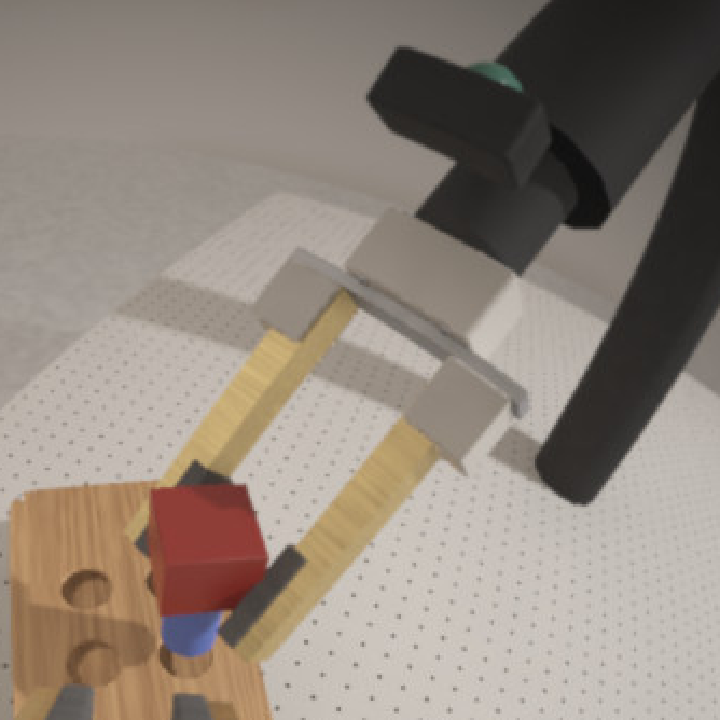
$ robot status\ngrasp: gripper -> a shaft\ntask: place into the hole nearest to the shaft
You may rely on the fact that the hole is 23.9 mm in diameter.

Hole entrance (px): [184, 653]
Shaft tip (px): [188, 632]
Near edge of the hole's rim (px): [180, 676]
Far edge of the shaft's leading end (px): [192, 610]
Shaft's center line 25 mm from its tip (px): [194, 599]
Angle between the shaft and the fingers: 41 deg
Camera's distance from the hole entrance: 27.7 cm
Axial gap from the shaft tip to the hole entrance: 17.5 mm
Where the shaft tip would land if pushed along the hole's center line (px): [184, 653]
